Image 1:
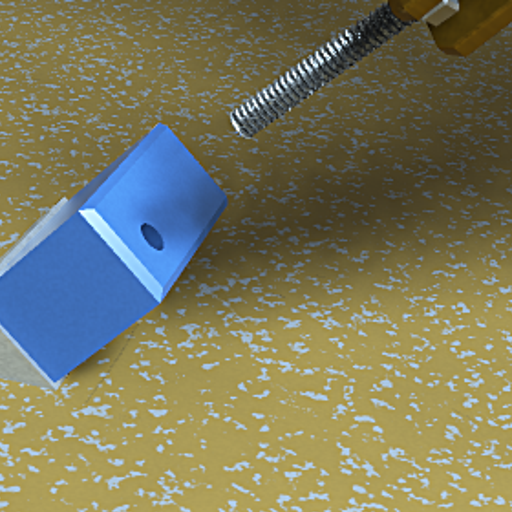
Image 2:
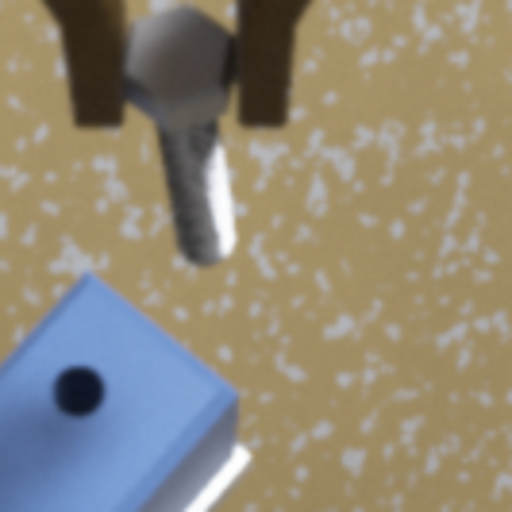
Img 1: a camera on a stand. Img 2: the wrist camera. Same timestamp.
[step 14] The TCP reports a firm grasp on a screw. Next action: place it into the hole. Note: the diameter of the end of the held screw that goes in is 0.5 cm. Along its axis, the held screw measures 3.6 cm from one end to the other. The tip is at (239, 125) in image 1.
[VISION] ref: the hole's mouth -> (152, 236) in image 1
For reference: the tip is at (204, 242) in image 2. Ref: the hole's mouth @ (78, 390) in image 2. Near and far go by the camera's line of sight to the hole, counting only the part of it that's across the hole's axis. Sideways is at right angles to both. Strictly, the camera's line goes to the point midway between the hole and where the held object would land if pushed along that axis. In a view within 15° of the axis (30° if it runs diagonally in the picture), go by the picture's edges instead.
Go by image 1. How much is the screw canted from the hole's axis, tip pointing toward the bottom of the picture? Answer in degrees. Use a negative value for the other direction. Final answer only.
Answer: -4

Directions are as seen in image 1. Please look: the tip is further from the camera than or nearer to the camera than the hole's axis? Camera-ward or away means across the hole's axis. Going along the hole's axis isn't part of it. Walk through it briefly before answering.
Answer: Image 1: tip at (239, 125), hole at (152, 236)
Image 2: tip at (204, 242), hole at (78, 390)
Let g be the gap along the axis, d the offset away from image 1's camera, and s the offset downward in image 1
s ≈ -5.0 mm
In image 1 it looks 20.3 mm out along the axis: 0.89 g + 0.46 d + 0.01 s = 20.3
In image 2 it looks 13.3 mm across the axis (right is positive): -0.85 d - 0.52 s = 13.3
Solving: g = 29.4 mm, d = -12.6 mm
Answer: nearer
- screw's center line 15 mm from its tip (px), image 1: (320, 68)
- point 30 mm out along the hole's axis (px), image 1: (285, 130)
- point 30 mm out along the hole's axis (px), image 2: (59, 295)
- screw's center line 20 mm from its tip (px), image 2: (190, 145)
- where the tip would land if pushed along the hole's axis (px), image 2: (204, 342)
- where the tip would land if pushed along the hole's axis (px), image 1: (105, 235)

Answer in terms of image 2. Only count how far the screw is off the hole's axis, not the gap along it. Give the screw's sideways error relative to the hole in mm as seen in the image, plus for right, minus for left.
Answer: +13.0 mm

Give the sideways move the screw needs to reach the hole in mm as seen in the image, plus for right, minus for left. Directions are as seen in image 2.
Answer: -13.0 mm
